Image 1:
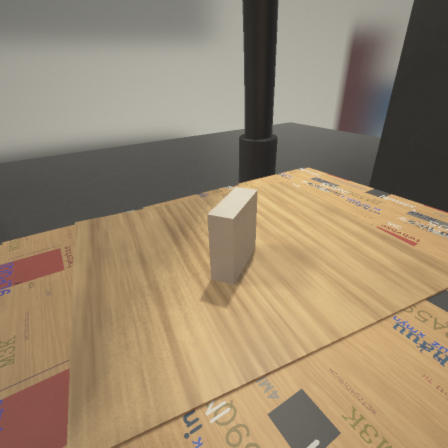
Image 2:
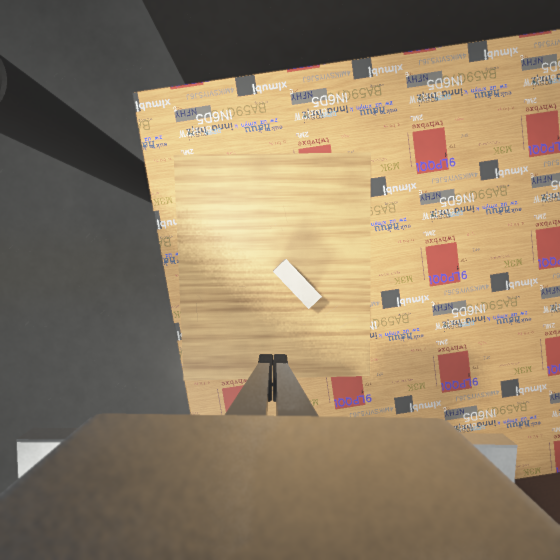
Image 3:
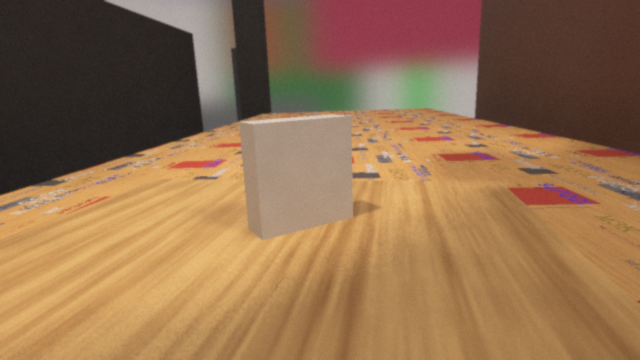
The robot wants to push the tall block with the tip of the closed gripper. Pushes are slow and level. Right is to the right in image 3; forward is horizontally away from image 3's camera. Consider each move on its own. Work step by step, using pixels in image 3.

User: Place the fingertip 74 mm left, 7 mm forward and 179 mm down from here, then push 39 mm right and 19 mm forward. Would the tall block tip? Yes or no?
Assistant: Center of mass: (299, 172)
Path: (191, 151) to (273, 142)
The push is 49 mm up, and the edge of the base is 30 mm past the center of mass.
Tipping takes table friction over about 0.6, and most tables have less.
Answer: No

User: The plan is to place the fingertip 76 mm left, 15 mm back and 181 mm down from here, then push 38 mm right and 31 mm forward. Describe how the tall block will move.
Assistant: Center of mass: (299, 172)
Path: (172, 165) to (267, 150)
Looking along the push, its line passes 3 mm right of the center of mass.
That leaves almost no lever to turn it.
Answer: It slides along with almost no turn.

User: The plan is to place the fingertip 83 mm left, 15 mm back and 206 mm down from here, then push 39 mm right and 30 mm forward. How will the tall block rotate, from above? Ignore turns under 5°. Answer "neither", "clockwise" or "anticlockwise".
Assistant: Center of mass: (299, 172)
Path: (162, 218) to (259, 196)
The line of the push goes through the center of mass.
That leaves almost no lever to turn it.
Answer: neither
